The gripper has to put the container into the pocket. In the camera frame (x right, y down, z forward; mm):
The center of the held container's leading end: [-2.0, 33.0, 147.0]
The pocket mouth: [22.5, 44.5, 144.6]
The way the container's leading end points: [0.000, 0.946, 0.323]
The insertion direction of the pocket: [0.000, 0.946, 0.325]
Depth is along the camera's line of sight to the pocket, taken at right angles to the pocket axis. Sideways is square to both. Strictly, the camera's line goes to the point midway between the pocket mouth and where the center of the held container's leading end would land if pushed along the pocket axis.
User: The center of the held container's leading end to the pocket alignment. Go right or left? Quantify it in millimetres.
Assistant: Right, 24.9 mm

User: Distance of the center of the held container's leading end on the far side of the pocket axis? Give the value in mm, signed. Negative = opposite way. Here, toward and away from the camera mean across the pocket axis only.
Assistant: 4.0

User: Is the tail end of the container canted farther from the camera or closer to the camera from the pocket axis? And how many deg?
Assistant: 0°
